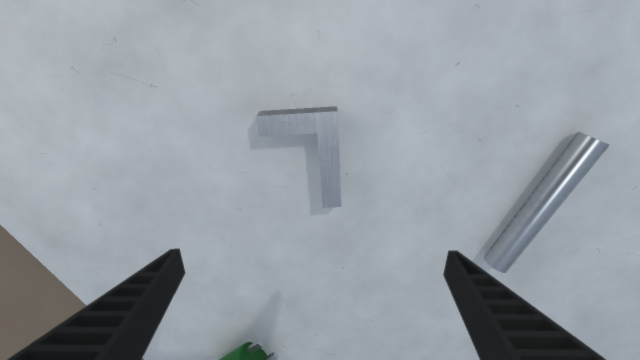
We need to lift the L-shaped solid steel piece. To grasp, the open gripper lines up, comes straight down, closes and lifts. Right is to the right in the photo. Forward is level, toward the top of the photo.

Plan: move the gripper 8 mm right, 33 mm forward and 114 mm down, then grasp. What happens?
It slips out as the fingers close.

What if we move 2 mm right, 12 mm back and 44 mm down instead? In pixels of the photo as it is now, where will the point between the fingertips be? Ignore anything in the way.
(320, 225)

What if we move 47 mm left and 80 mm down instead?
(240, 173)
